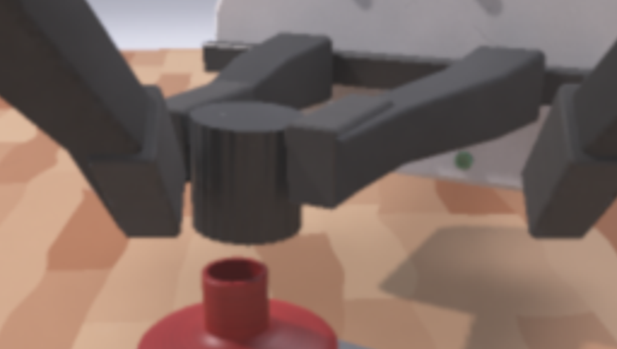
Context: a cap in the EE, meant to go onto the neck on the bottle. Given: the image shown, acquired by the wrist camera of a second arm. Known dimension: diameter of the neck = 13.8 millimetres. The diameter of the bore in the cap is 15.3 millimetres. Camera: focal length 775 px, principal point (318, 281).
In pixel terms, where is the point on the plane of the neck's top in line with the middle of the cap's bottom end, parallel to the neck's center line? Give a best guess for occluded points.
(249, 280)

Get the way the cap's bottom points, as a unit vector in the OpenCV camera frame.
[-0.05, 0.90, 0.44]

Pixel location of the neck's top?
(234, 270)

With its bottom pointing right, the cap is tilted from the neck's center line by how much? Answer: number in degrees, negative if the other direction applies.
-3

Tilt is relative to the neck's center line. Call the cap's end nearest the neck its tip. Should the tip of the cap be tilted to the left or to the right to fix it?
The tip should be tilted to the right.

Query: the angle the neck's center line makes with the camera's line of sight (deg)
65

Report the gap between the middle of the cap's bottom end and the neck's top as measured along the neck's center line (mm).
12.0

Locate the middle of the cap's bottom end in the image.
(247, 224)

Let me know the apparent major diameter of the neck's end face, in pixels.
68

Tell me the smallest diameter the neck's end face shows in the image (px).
29

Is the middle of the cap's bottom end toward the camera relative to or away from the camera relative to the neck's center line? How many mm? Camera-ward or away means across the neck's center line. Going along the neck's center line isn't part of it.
5.1 mm toward
